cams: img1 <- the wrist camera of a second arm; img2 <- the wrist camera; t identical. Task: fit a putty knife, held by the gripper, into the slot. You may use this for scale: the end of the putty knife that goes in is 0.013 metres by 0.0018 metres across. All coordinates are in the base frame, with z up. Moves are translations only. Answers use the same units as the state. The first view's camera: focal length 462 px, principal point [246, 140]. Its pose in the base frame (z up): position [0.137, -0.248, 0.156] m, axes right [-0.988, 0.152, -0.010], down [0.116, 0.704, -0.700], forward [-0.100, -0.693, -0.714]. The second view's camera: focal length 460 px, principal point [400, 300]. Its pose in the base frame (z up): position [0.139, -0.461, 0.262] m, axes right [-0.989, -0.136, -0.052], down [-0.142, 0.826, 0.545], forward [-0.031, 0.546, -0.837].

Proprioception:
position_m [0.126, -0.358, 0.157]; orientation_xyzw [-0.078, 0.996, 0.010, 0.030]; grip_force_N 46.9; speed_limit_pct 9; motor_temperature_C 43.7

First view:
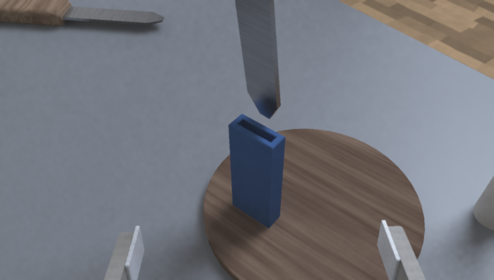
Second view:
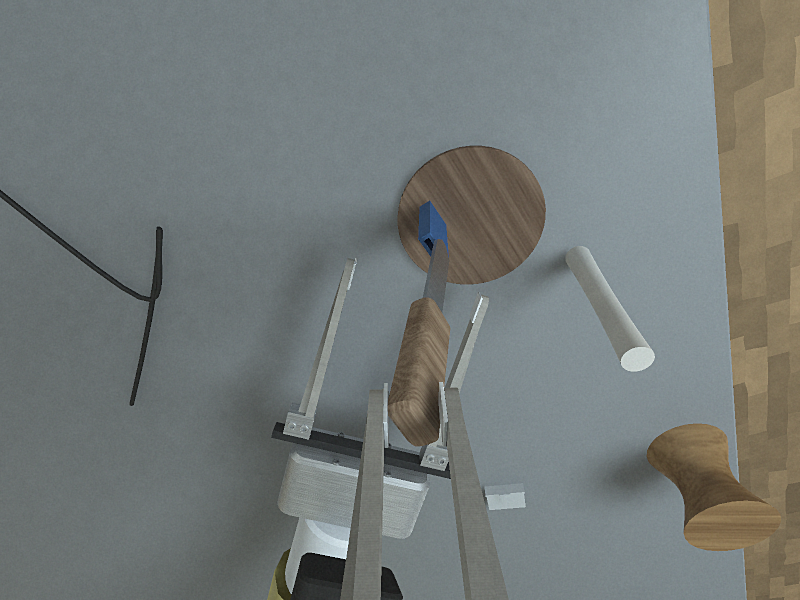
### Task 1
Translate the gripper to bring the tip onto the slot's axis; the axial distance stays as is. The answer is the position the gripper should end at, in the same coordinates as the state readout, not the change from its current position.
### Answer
[0.130, -0.353, 0.157]
